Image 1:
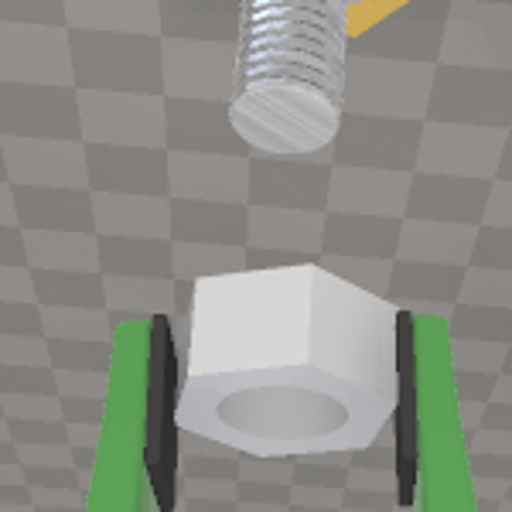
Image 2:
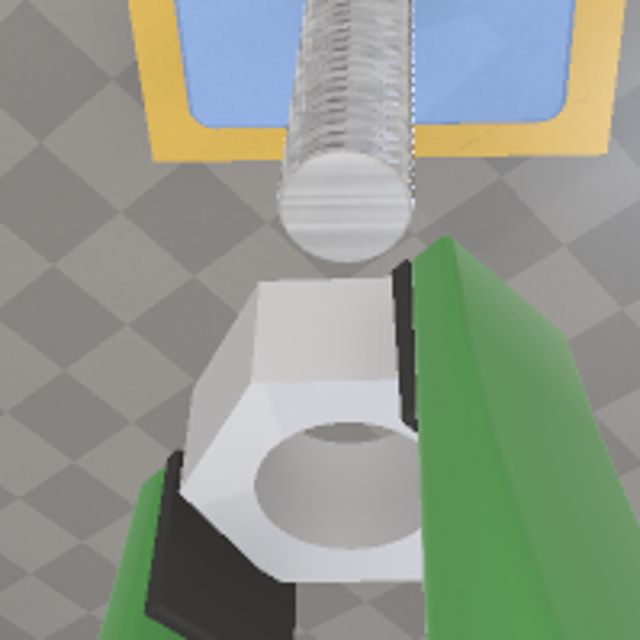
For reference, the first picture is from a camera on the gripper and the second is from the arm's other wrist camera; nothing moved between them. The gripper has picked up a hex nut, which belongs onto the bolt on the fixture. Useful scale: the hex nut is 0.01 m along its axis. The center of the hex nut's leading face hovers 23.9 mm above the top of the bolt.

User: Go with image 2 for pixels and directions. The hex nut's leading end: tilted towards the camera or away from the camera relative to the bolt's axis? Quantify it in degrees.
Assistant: Towards, 1°
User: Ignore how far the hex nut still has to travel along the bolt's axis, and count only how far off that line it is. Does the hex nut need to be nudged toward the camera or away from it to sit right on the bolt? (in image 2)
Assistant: Away from it
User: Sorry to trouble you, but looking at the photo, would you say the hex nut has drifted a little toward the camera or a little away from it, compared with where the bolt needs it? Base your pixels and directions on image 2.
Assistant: toward
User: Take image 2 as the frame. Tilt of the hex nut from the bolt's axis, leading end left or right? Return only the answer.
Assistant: Left
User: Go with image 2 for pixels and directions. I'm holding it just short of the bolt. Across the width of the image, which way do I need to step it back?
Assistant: To the left.
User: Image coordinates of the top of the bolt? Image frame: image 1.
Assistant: (284, 122)
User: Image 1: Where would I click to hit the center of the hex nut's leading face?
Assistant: (288, 317)
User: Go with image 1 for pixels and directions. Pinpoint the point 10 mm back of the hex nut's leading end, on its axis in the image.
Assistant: (282, 412)
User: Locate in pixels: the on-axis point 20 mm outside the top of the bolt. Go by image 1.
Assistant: (270, 283)
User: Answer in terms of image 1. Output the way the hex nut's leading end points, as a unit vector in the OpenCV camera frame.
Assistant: [0.02, -0.89, 0.46]
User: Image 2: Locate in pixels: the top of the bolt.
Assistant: (344, 210)
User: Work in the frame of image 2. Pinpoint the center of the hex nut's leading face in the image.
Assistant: (348, 382)
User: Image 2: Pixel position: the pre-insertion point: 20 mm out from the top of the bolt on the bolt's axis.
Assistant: (334, 363)
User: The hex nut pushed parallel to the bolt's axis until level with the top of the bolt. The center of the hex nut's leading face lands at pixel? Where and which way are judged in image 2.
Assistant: (359, 195)
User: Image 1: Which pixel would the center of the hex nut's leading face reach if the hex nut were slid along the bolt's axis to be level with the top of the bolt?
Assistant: (303, 122)
